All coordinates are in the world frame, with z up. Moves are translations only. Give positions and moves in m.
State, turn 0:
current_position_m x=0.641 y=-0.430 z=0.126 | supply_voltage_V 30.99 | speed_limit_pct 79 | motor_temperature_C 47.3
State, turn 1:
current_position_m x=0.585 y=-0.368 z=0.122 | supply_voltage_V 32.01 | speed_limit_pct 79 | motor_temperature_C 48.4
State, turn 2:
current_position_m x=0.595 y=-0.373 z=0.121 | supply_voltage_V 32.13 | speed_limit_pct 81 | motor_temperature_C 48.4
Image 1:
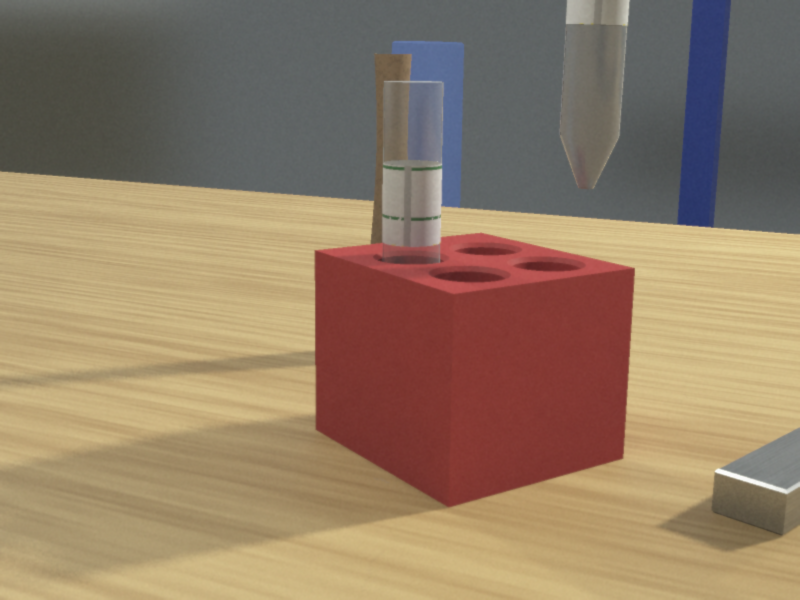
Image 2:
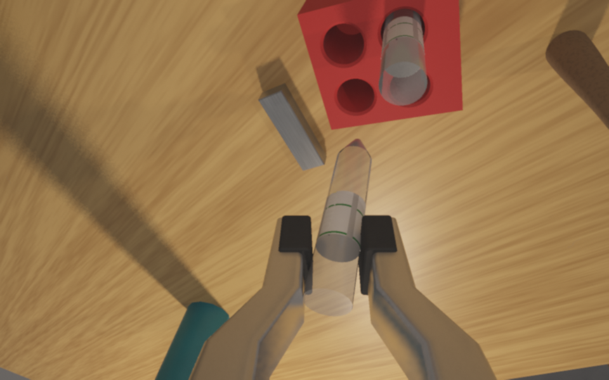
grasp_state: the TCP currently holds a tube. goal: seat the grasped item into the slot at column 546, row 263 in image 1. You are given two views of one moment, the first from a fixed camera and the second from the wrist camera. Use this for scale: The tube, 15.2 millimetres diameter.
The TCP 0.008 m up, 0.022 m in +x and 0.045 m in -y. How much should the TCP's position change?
x=0.022 y=-0.045 z=0.008
